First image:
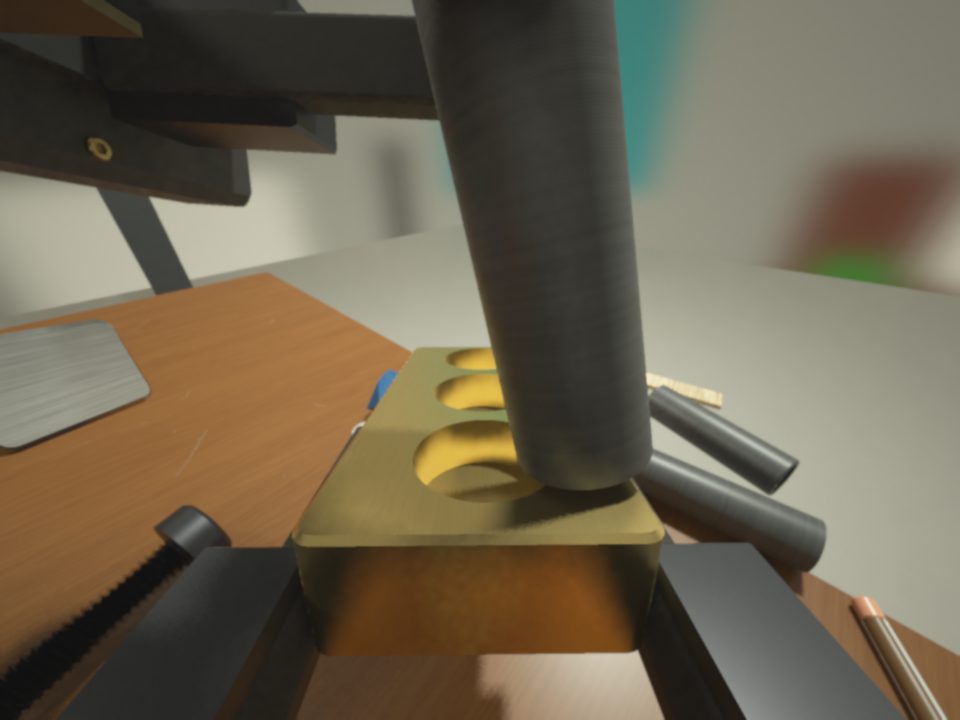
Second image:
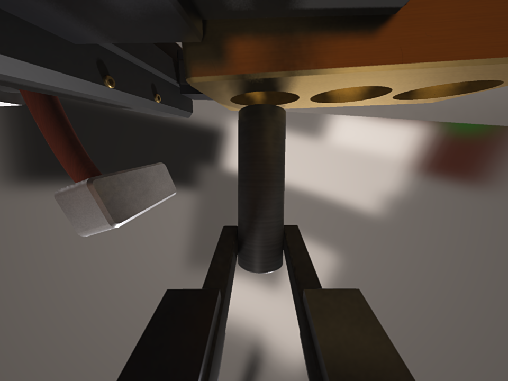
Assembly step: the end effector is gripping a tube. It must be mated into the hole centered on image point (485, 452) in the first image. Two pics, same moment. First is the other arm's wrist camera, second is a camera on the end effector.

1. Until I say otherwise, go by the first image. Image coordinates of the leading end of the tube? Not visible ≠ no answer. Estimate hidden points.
(580, 444)
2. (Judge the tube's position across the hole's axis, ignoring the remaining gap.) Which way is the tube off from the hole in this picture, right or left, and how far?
Right, 22.4 mm
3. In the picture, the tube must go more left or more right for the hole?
More left
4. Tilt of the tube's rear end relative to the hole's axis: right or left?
Left
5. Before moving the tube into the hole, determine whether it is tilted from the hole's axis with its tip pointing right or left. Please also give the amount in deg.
12.6° right
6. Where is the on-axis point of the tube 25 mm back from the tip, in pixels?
(564, 344)
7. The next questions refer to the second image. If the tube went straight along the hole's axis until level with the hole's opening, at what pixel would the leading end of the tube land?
(262, 107)
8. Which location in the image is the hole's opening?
(264, 100)
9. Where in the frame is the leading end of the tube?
(262, 113)
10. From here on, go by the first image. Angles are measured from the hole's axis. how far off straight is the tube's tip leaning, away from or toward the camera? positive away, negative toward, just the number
+2.6°
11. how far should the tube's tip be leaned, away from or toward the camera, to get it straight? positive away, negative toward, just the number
-2.6°
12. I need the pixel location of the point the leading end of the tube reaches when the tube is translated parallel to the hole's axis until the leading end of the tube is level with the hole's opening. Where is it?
(578, 459)
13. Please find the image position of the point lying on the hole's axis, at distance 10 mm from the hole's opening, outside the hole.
(485, 416)
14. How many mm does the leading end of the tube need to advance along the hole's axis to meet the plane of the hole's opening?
3.8 mm
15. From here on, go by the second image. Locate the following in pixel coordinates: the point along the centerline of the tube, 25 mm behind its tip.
(261, 153)
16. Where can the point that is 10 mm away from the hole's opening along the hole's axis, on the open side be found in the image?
(264, 120)
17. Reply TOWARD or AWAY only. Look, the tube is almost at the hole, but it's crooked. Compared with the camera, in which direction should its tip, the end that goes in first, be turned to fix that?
TOWARD
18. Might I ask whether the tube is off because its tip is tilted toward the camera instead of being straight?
No
